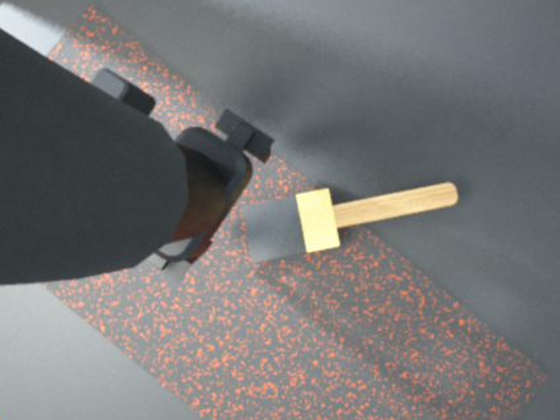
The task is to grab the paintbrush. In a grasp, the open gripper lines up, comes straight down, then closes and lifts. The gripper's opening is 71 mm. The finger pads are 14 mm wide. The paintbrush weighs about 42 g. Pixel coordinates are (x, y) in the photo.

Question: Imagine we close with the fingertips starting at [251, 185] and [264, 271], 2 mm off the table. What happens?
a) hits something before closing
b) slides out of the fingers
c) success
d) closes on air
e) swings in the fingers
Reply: c
